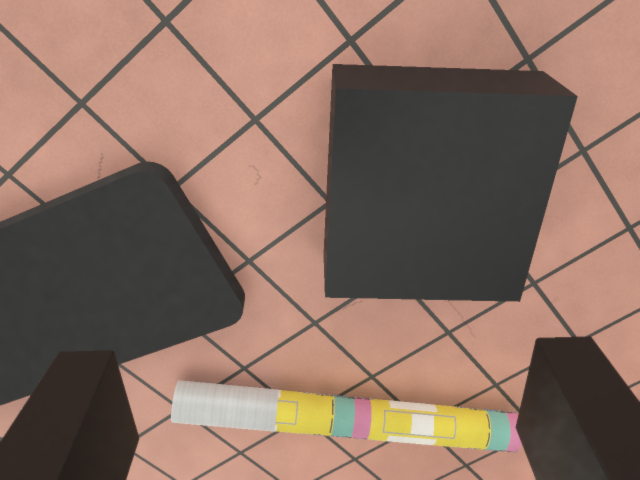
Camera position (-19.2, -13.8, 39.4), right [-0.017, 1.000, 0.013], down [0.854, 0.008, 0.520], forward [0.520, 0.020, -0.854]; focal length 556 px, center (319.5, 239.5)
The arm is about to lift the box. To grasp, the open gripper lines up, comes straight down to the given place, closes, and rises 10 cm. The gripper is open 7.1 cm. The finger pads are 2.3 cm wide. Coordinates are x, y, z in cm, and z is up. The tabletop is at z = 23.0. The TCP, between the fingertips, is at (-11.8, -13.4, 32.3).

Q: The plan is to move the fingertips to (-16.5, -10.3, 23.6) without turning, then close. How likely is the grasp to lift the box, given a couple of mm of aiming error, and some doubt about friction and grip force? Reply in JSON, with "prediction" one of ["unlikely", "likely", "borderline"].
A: {"prediction": "unlikely"}

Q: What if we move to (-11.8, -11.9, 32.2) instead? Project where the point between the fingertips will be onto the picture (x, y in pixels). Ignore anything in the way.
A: (411, 386)
